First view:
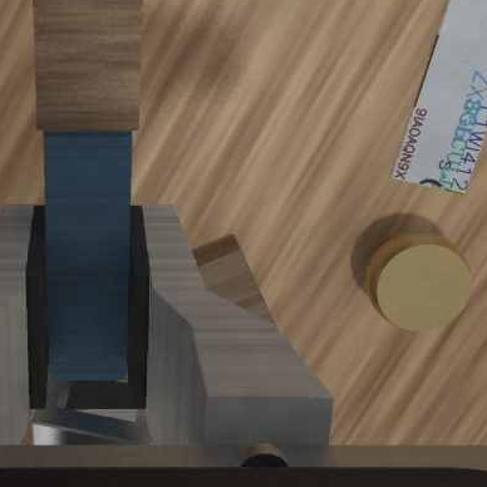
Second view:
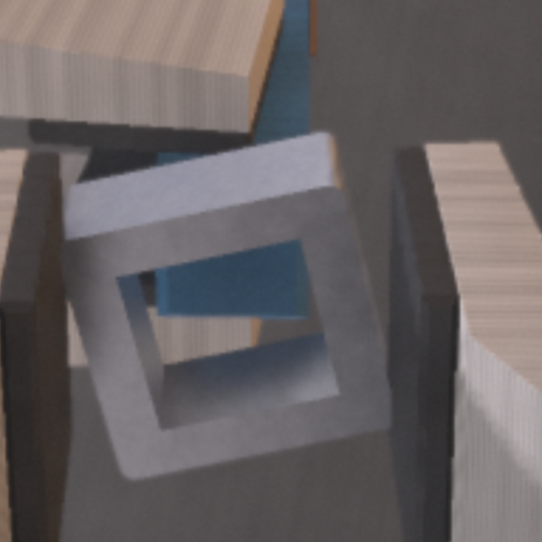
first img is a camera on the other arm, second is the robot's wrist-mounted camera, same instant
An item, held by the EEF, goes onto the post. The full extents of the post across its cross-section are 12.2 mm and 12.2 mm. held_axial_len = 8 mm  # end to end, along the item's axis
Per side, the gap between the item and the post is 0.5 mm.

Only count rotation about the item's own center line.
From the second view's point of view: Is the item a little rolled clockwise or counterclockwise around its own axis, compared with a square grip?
Counterclockwise
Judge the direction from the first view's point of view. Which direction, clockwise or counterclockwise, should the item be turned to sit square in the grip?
Counterclockwise
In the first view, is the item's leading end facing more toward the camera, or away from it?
Toward
